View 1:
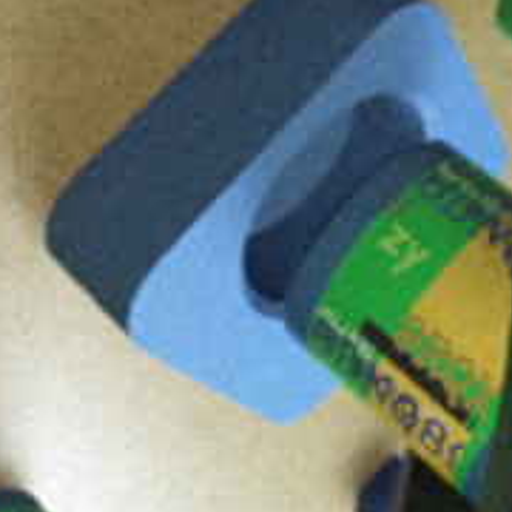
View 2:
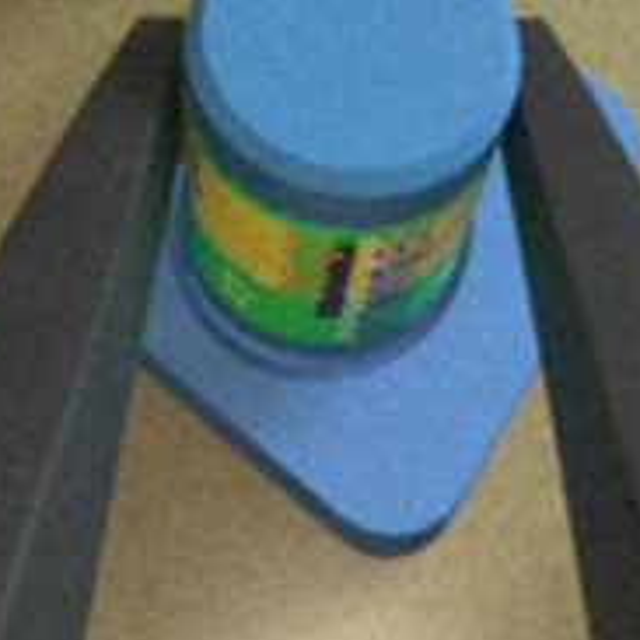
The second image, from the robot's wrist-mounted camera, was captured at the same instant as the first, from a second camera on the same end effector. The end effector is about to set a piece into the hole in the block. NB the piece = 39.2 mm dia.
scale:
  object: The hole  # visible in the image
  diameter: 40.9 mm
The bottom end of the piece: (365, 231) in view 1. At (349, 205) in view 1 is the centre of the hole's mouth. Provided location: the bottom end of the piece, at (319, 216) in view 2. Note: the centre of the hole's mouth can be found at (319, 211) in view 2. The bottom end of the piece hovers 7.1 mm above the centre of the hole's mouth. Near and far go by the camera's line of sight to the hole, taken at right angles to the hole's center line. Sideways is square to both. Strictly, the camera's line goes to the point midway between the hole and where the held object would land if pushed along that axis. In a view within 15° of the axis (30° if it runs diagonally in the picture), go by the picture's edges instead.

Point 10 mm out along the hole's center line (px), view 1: (390, 238)
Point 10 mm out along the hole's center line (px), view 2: (319, 187)
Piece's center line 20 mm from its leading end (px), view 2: (332, 145)
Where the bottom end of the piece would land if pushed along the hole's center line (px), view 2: (319, 233)
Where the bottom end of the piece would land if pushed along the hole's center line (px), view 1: (336, 208)
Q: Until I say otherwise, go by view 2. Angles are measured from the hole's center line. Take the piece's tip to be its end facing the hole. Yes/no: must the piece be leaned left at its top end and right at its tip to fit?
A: yes
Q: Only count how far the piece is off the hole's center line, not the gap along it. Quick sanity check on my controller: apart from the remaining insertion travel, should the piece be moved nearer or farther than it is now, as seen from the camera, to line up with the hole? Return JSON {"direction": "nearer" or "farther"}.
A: {"direction": "farther"}
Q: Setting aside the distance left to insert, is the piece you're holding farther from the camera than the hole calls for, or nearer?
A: Nearer
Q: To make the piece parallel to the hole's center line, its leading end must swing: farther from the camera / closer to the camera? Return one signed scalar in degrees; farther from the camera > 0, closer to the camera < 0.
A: 7
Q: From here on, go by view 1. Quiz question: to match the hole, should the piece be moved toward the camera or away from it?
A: Away from it
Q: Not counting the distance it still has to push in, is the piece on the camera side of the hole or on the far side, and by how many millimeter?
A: On the camera side, 2.7 mm.
